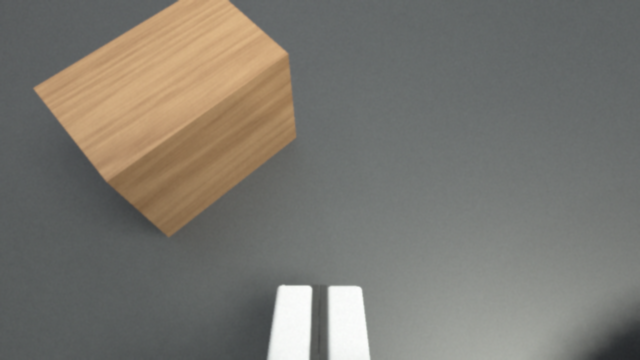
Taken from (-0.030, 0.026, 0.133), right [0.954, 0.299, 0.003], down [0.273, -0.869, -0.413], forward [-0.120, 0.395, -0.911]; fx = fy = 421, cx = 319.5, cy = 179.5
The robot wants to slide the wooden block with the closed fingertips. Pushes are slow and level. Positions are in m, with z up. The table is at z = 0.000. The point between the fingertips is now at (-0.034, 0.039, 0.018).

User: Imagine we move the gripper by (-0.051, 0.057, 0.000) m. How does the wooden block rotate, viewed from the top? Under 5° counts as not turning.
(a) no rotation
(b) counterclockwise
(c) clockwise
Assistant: b
